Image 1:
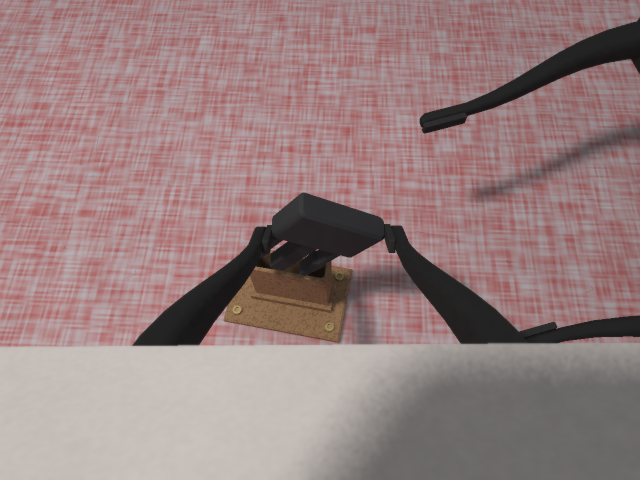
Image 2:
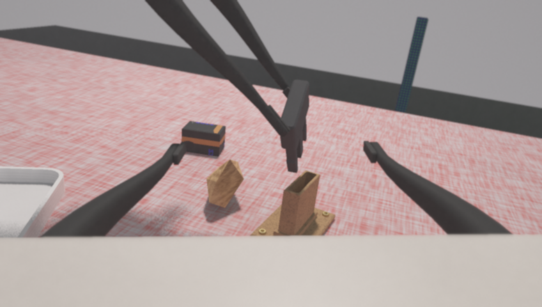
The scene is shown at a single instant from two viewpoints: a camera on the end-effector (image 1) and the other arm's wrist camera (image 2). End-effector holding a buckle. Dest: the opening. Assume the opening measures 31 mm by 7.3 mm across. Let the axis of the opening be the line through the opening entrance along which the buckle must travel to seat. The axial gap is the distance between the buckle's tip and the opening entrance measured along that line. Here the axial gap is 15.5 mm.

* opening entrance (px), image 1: (289, 264)
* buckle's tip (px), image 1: (276, 262)
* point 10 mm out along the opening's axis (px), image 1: (287, 253)
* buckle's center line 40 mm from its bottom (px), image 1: (333, 223)
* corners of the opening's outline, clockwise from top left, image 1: (255, 250), (327, 262), (323, 278), (251, 265)
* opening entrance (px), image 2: (302, 181)
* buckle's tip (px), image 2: (297, 154)
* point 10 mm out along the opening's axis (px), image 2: (305, 166)
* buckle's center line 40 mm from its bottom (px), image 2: (294, 110)
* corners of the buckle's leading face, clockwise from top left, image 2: (297, 136), (307, 137), (297, 173), (287, 171)
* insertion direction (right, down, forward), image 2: [-0.11, 0.91, 0.39]
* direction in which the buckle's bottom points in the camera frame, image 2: [0.09, 0.57, 0.82]
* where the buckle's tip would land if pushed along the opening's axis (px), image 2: (294, 177)
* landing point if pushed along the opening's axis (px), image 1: (280, 277)
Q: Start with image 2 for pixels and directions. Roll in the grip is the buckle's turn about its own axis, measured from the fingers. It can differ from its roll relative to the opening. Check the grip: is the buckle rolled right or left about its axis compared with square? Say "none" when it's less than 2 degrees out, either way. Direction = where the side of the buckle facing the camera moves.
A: none
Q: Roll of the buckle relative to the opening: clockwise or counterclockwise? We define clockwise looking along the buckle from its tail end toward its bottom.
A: counterclockwise
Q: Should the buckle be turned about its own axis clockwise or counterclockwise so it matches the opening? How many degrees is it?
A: clockwise, 11 degrees
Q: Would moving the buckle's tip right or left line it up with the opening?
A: right
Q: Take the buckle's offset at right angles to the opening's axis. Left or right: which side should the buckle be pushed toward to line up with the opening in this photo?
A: right
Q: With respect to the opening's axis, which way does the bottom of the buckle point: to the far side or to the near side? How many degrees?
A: far side, 33 degrees
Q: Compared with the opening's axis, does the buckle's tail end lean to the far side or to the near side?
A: near side
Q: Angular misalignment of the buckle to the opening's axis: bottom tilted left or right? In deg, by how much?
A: right, 6 degrees
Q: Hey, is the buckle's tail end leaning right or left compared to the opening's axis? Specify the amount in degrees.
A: left, 6 degrees
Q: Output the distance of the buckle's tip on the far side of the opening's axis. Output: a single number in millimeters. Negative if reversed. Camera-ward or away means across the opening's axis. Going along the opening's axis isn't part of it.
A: 4.5
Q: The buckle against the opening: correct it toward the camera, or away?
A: toward the camera
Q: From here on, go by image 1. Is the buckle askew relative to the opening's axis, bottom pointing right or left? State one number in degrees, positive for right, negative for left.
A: -32
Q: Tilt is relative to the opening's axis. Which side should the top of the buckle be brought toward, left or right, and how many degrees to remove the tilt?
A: Left, 32°
